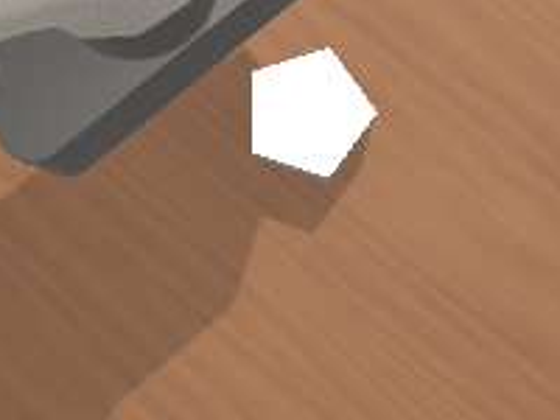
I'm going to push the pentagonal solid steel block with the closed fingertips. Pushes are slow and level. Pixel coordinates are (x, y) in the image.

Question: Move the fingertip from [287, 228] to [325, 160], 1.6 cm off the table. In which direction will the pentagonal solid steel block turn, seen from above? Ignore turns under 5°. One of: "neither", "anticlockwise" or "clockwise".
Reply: anticlockwise

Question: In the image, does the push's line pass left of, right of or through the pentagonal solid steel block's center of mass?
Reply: Right of it

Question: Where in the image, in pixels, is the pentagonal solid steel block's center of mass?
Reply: [308, 115]
